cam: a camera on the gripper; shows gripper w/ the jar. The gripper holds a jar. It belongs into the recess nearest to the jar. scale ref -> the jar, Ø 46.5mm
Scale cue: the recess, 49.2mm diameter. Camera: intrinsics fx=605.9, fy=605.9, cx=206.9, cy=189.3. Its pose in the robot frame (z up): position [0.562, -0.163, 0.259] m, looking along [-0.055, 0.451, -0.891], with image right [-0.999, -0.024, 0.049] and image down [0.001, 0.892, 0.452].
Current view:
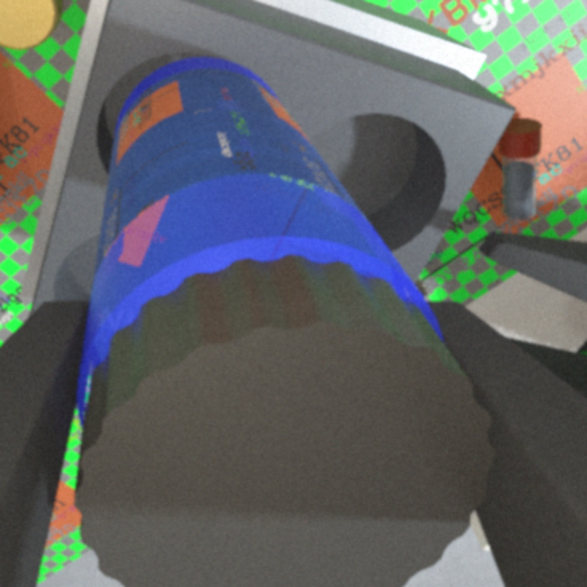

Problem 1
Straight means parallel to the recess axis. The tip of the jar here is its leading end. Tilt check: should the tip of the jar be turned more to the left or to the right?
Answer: right
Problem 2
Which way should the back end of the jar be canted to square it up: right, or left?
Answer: It should be canted left.
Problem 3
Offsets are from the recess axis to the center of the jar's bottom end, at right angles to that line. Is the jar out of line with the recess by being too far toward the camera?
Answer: Yes
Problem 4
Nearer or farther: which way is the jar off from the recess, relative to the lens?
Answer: Nearer
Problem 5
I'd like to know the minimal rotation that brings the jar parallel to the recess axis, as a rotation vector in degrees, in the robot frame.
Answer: [-3, 2, 0]
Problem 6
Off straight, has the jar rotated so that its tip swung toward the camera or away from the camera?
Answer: Away from the camera
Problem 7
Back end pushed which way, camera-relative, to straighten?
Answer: Away from the camera.
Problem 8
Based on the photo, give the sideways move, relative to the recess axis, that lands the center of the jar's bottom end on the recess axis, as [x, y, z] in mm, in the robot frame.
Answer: [4.5, 1.8, 0.0]
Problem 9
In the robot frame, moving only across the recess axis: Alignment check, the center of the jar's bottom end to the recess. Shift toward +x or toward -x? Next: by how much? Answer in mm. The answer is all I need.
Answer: +x, 4.5 mm
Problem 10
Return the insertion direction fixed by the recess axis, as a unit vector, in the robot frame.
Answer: [0.00, 0.00, -1.00]
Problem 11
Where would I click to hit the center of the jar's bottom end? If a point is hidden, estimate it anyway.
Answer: x=201, y=140
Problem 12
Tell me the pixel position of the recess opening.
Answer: x=184, y=139
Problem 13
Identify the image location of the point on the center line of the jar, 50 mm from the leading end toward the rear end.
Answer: x=222, y=224
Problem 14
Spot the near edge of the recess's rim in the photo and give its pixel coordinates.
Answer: x=177, y=52
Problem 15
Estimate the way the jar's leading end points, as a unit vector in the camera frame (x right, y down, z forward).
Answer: [-0.09, -0.40, 0.91]
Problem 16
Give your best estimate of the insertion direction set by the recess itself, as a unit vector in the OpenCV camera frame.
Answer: [-0.05, -0.45, 0.89]
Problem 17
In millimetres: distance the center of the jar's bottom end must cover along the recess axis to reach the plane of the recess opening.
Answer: 5.4 mm
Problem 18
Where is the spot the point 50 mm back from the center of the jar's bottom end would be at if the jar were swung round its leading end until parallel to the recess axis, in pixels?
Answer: x=211, y=236
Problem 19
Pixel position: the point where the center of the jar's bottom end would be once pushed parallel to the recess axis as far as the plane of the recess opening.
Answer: x=200, y=133
